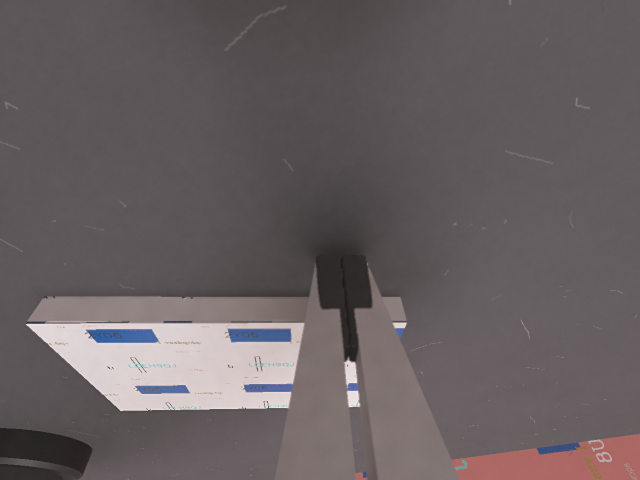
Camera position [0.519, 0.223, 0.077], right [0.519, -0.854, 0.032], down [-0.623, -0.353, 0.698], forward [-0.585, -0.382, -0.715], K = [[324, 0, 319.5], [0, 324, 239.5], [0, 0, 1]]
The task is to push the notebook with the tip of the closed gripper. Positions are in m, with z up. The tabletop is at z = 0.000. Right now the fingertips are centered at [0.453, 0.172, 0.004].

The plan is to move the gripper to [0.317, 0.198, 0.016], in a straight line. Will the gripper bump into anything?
Yes

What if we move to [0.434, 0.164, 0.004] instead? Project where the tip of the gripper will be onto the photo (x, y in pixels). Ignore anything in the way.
[330, 300]

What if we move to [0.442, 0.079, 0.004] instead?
[492, 342]
